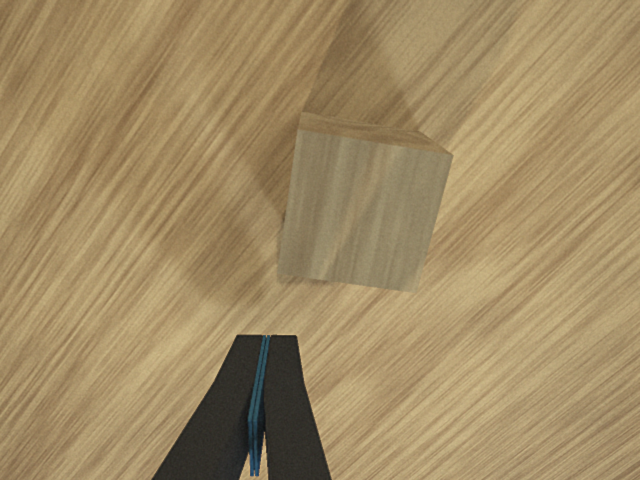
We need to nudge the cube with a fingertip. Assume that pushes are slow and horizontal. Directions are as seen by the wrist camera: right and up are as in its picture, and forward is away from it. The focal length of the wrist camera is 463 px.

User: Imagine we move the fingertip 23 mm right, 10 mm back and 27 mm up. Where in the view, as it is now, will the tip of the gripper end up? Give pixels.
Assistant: (369, 245)

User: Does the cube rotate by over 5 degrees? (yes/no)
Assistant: yes
